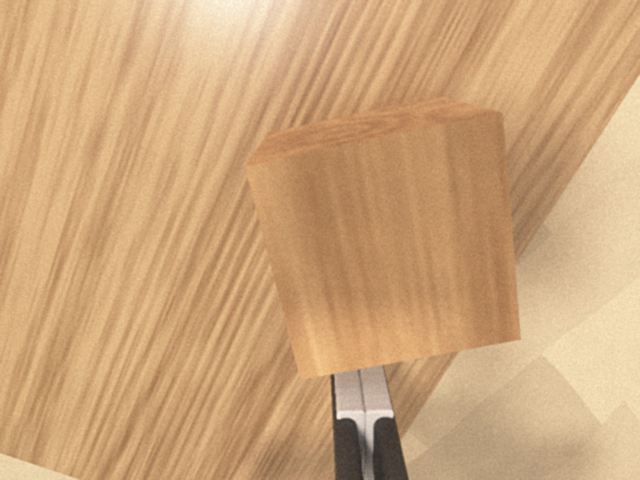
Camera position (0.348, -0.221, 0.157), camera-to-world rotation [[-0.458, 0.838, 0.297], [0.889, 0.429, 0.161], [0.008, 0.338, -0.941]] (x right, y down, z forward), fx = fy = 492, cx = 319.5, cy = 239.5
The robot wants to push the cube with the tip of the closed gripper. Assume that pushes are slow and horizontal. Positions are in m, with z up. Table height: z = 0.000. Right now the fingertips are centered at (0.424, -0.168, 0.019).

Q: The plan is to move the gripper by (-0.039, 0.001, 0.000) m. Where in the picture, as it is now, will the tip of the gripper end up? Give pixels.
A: (419, 264)

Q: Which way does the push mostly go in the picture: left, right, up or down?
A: up

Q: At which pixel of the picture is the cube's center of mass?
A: (377, 222)

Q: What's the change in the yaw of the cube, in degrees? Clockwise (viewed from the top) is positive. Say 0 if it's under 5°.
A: -18
